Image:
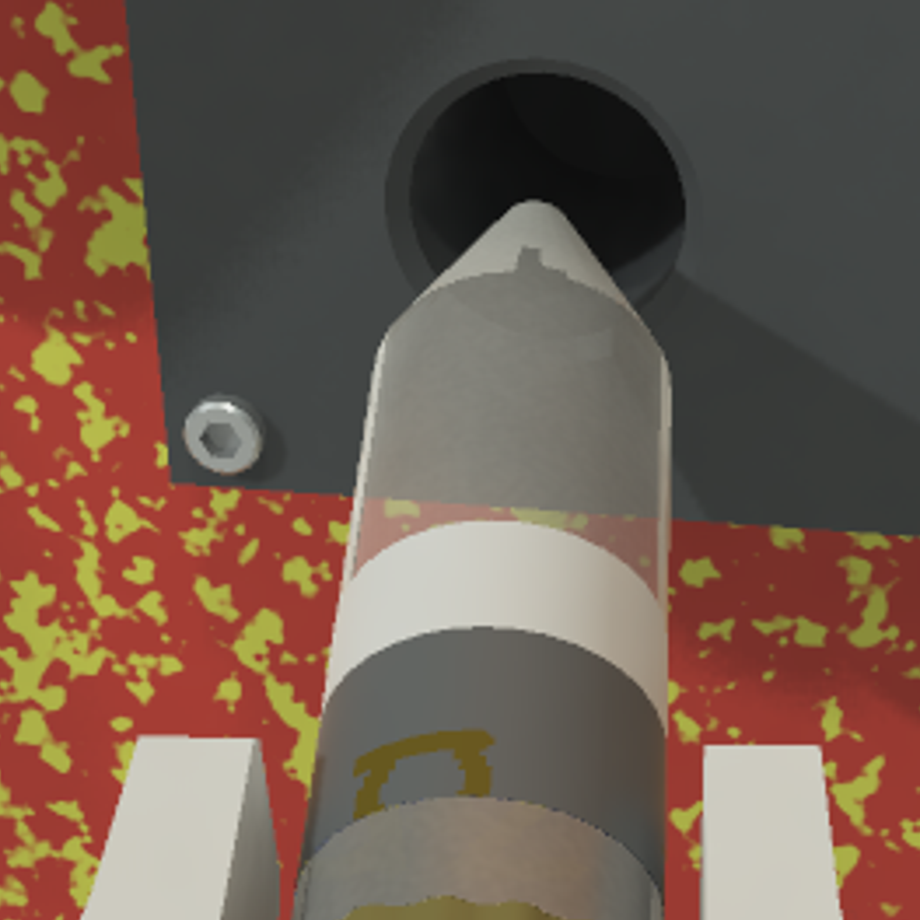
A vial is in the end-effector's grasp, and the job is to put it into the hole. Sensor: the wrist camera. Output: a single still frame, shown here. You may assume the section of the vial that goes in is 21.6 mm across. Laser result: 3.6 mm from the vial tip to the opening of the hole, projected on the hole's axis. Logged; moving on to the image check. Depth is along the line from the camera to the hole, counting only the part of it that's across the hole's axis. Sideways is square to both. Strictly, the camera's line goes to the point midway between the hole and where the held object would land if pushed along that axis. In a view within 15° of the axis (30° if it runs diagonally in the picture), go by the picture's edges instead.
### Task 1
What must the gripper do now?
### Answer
Swing the vial's tail end 13° left and 11° to the near side, pivoting on its tip. Then guide it straight in.
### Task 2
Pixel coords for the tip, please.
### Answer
(535, 229)
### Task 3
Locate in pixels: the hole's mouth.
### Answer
(543, 216)
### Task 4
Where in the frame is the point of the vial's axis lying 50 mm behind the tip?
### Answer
(496, 701)
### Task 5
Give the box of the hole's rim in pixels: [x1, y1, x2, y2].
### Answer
[405, 79, 682, 345]
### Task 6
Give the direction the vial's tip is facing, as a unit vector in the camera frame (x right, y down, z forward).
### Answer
[0.01, -0.69, 0.72]
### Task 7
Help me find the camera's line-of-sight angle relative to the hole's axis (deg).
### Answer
23°
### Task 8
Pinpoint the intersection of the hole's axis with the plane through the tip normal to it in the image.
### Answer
(535, 232)
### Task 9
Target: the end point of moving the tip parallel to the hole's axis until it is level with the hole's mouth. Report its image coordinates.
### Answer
(543, 213)
